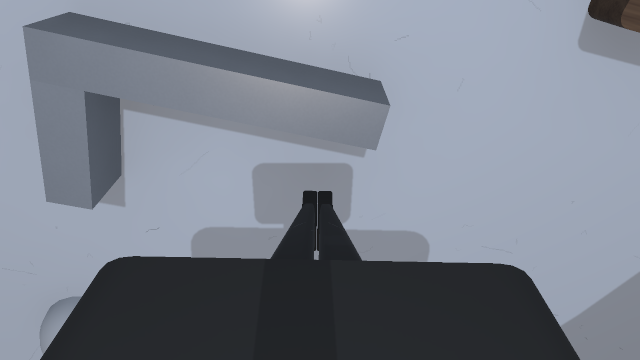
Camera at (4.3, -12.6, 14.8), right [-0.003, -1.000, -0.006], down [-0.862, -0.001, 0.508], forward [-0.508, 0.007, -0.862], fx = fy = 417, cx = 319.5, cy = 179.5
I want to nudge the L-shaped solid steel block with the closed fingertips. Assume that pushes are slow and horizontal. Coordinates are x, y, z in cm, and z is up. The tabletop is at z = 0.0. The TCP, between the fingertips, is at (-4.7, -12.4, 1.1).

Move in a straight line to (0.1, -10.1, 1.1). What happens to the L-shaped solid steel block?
It slides, and turns counterclockwise by about 15° (seen from above).

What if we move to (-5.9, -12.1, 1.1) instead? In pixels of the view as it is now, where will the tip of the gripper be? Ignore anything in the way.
(309, 224)

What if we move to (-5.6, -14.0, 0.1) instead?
(354, 206)

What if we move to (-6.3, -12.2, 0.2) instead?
(312, 219)
